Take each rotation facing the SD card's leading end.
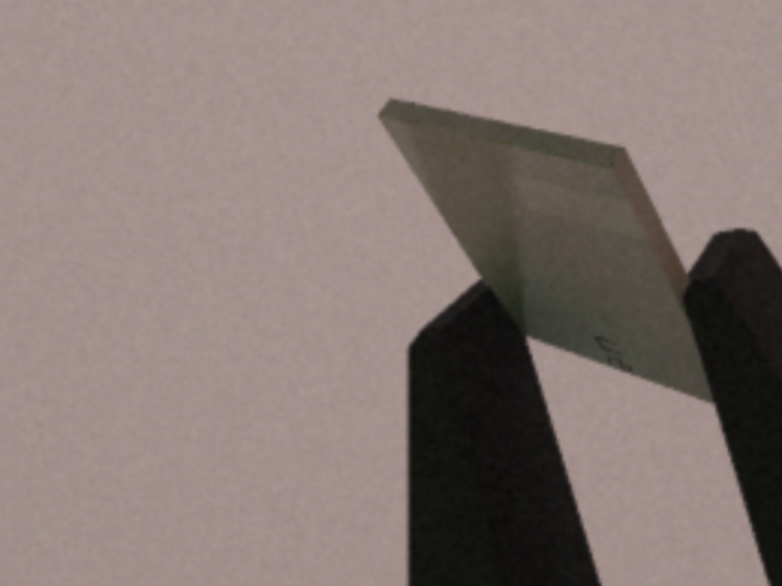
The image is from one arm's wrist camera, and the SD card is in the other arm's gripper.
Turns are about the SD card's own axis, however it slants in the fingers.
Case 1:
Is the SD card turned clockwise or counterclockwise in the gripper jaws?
clockwise
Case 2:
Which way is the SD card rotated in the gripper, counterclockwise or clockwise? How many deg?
27° clockwise
